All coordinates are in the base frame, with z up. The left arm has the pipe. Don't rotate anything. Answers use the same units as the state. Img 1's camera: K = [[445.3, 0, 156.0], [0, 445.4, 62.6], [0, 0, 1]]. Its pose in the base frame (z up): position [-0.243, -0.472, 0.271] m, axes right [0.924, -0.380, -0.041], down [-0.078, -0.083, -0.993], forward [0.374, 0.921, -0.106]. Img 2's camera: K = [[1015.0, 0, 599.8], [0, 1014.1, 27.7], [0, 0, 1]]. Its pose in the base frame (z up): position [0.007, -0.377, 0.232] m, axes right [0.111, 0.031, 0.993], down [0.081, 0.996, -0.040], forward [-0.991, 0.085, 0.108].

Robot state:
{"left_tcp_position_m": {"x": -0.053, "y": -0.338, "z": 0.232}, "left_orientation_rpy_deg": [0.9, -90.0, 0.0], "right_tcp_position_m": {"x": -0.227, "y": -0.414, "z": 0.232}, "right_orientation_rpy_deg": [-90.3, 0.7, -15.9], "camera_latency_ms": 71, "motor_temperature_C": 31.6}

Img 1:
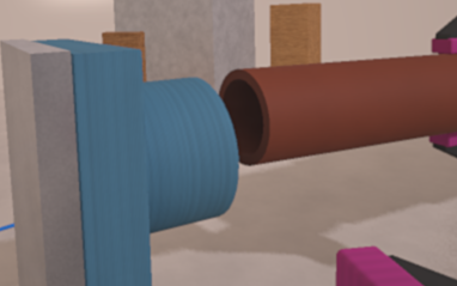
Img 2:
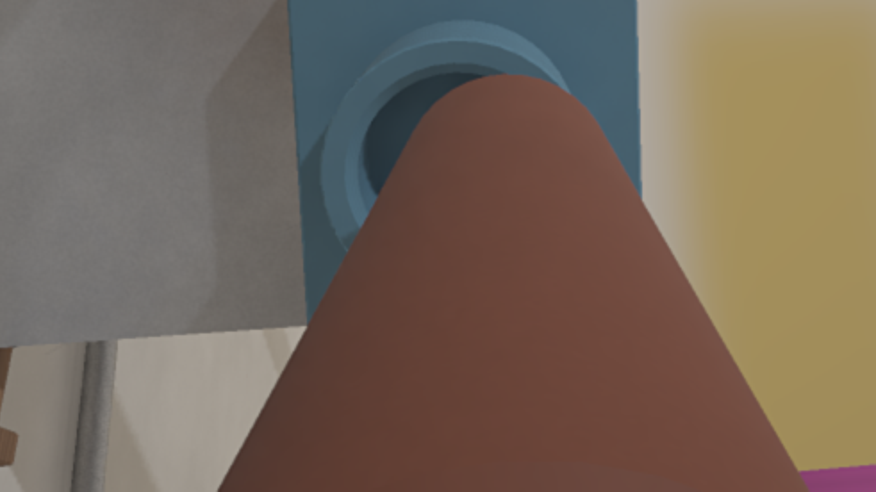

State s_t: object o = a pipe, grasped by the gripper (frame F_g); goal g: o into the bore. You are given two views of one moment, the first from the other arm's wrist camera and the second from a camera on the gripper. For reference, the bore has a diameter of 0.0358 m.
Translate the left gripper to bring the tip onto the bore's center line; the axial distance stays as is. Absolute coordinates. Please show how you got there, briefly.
Now at {"x": -0.053, "y": -0.338, "z": 0.232}
Move by {"x": 0.000, "y": 0.002, "z": -0.009}
x: -0.053 + 0.000 = -0.053
y: -0.338 + 0.002 = -0.336
z: 0.232 - 0.009 = 0.223
Answer: {"x": -0.053, "y": -0.336, "z": 0.223}
